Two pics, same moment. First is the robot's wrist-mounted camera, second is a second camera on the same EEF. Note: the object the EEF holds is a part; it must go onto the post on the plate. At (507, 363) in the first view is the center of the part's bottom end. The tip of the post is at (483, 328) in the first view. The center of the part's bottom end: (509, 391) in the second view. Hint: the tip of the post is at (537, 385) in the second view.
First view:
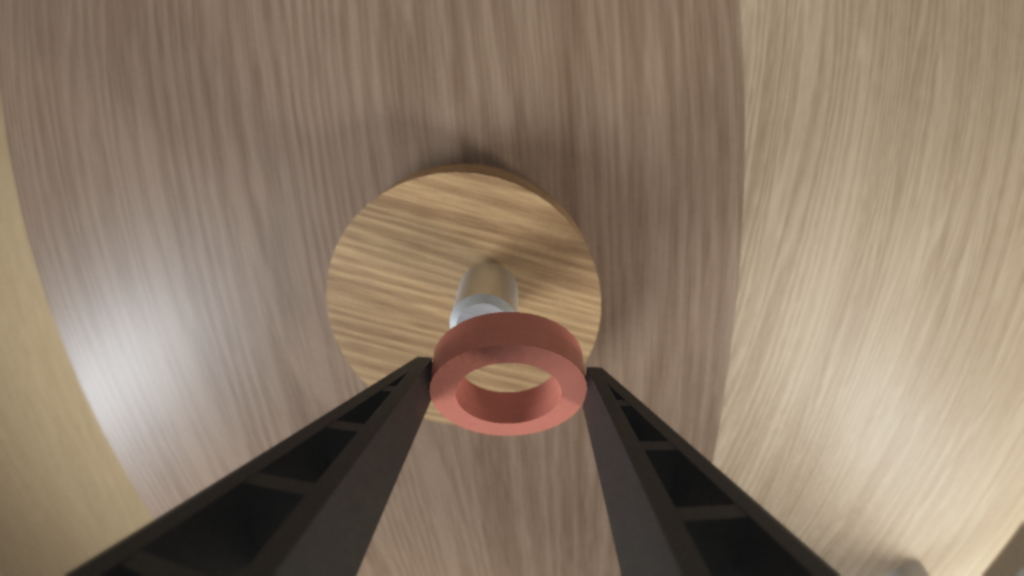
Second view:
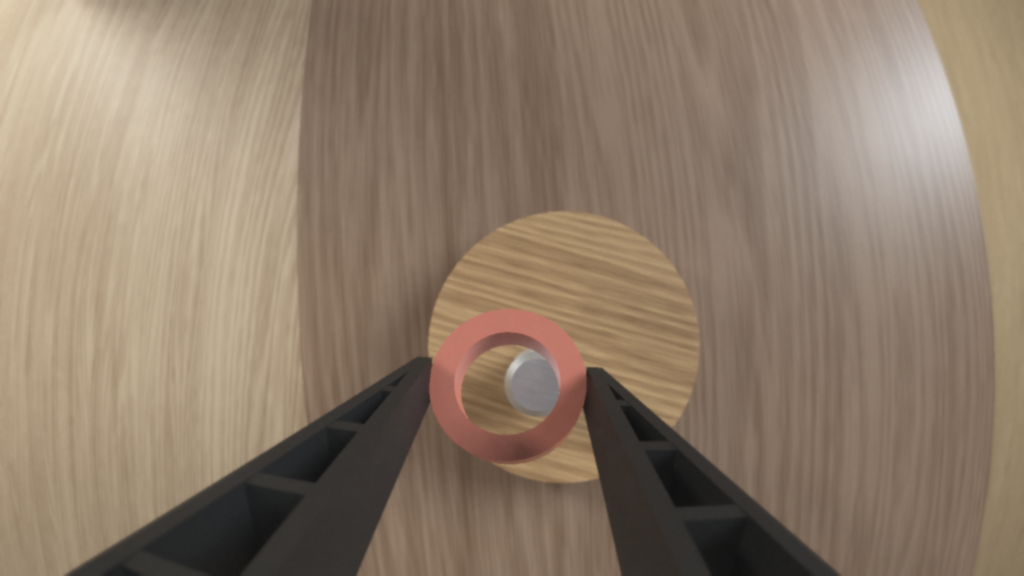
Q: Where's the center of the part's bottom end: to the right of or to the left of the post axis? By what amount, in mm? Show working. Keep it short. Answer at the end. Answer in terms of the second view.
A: Leading end at (509, 391), post at (537, 385)
Gap along the axis ≈ 17.8 mm
Pushed straight on, it lands at (512, 383)
Its miss has a component of 25.1 px left
Scale that way ≈ 3.59 px/mm
Offset = 25.1 / 3.59 = 7.0 mm
=> Left, 7.0 mm
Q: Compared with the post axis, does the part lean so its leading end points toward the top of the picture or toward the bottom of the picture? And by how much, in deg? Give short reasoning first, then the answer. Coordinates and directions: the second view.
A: Leading end at (509, 391)
10 mm back along its center line: (506, 381)
If it were straight, that would be at (507, 397)
The difference has a component of 15.3 px toward the top of the picture
At about 4.4 px/mm, that's 15.3 / 4.4 = 3.5 mm
Its tail end leans asin(3.5 / 10) = 20° that way, so its leading end points toward the bottom of the picture
=> Down, 20°
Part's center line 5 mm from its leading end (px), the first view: (508, 379)
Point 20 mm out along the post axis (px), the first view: (478, 366)
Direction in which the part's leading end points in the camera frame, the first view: [-0.02, -0.68, 0.74]
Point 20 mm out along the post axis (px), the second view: (538, 394)
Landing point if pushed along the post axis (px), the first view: (509, 329)
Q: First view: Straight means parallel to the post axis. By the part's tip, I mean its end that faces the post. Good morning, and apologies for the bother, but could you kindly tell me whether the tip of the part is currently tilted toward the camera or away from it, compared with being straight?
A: Toward
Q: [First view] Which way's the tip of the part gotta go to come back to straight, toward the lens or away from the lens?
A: Away
